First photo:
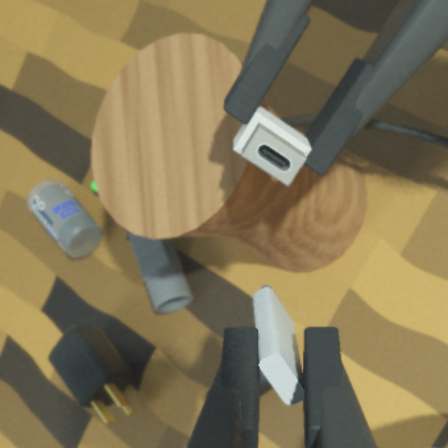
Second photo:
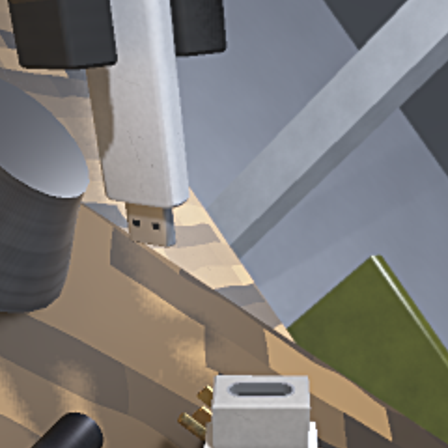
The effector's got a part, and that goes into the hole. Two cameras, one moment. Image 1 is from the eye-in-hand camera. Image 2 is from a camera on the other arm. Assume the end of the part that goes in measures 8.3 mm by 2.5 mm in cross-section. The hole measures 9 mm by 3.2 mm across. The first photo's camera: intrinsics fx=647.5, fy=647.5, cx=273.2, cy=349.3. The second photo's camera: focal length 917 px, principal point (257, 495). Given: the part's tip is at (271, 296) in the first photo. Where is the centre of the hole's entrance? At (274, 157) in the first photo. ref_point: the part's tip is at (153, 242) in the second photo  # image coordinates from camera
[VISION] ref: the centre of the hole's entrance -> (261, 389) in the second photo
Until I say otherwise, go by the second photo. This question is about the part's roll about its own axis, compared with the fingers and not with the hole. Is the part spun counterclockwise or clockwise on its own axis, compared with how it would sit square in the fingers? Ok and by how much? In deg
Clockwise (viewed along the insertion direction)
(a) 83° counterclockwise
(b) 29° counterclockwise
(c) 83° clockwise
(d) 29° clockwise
b

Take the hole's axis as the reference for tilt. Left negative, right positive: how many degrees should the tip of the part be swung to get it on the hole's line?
-3°

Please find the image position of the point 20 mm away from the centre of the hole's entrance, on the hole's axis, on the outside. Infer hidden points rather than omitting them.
(261, 259)

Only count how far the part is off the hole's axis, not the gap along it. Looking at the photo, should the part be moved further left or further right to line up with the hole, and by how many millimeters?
Further right, 15.3 mm

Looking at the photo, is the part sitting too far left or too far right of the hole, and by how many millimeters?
Too far left, 15.3 mm

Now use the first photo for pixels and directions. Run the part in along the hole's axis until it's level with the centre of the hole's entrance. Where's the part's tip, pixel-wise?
(270, 282)

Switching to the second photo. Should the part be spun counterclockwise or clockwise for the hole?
Counterclockwise

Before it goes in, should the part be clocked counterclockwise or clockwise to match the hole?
counterclockwise

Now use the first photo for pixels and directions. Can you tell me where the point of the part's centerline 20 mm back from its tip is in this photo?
(277, 337)

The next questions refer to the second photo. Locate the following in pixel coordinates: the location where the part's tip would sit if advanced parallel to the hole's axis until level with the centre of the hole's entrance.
(157, 295)

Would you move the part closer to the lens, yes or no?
Yes

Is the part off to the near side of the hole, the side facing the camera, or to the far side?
far

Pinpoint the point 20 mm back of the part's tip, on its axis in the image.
(136, 111)

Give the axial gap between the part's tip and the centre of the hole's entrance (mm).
9.4

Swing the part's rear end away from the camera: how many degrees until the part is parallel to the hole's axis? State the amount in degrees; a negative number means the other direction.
-2

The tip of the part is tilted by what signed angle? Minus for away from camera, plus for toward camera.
+2°

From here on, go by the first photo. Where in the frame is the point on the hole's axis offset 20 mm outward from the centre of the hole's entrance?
(278, 178)

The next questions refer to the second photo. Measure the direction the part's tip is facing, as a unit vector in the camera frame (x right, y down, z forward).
[0.05, 0.78, 0.62]

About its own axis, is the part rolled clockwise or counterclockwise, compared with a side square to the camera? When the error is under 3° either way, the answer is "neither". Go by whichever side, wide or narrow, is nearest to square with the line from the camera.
Clockwise
